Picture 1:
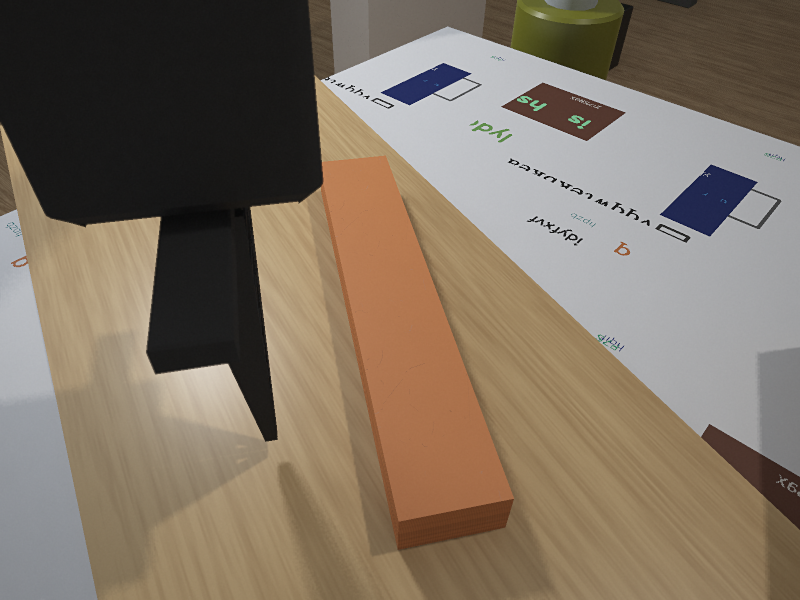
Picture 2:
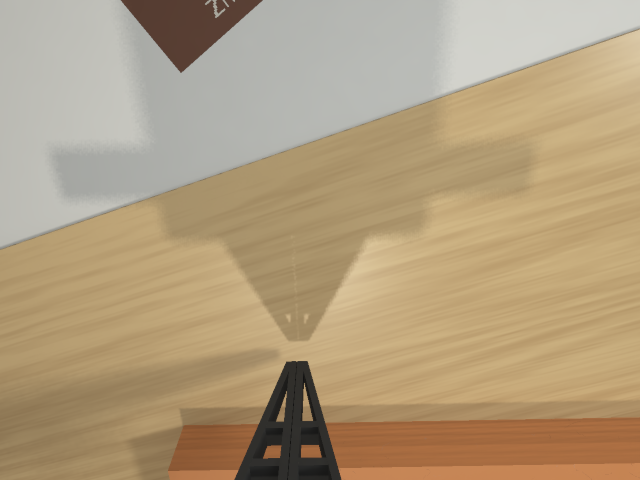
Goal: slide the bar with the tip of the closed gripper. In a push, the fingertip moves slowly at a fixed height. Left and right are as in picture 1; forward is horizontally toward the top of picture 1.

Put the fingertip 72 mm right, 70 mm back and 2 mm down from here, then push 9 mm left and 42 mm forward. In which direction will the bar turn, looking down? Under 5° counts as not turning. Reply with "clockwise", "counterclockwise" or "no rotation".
no rotation
